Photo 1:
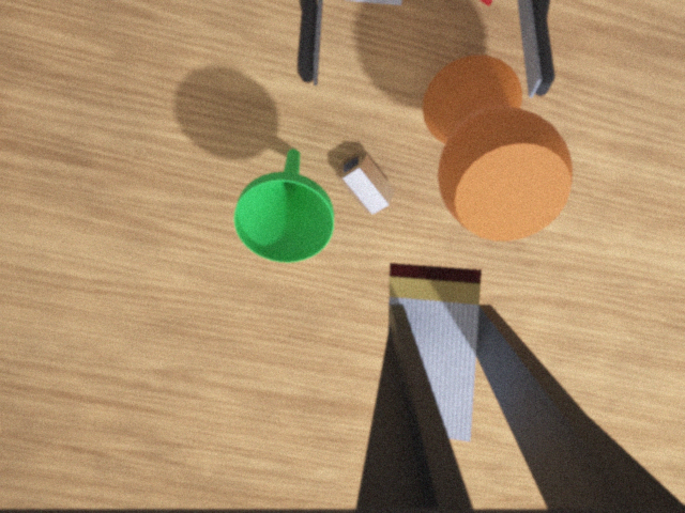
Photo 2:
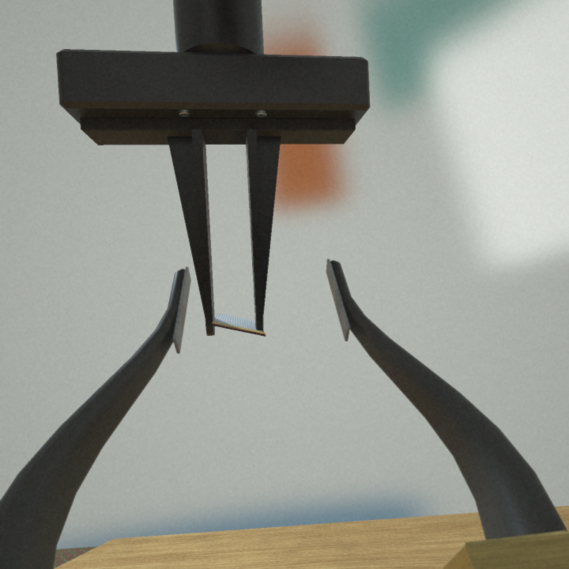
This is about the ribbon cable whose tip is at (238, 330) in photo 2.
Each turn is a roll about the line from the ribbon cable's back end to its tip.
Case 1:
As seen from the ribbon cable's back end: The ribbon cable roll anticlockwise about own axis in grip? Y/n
yes

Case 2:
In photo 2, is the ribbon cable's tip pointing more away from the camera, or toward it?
toward

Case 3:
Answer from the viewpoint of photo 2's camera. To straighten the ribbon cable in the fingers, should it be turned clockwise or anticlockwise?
anticlockwise

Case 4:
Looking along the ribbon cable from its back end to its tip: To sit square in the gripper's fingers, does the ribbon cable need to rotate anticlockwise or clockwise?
clockwise
